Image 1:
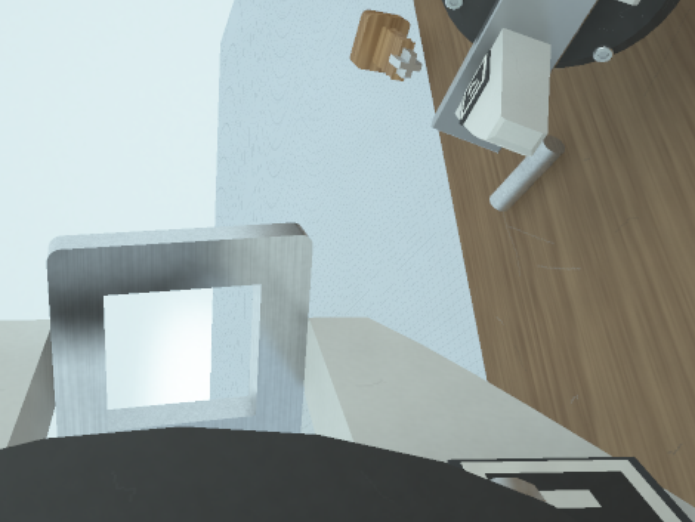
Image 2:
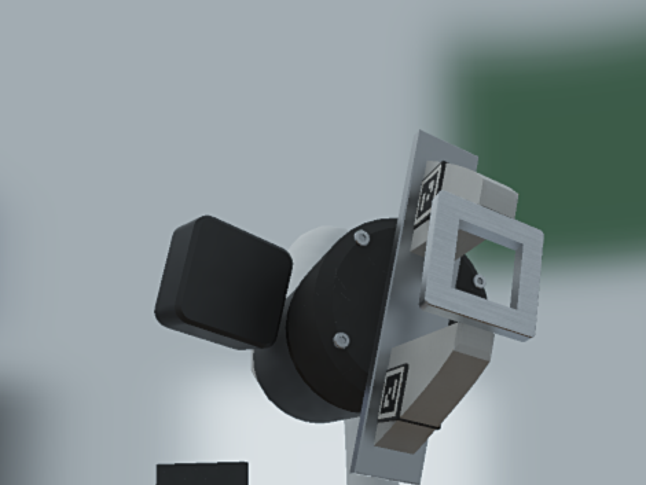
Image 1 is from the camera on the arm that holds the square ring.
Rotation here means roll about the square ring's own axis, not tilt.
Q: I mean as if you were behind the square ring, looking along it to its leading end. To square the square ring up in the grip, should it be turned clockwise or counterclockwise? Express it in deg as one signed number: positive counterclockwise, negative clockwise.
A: 0
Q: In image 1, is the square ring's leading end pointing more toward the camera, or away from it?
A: Away
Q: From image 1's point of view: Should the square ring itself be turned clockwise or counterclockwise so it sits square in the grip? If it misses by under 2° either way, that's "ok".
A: ok
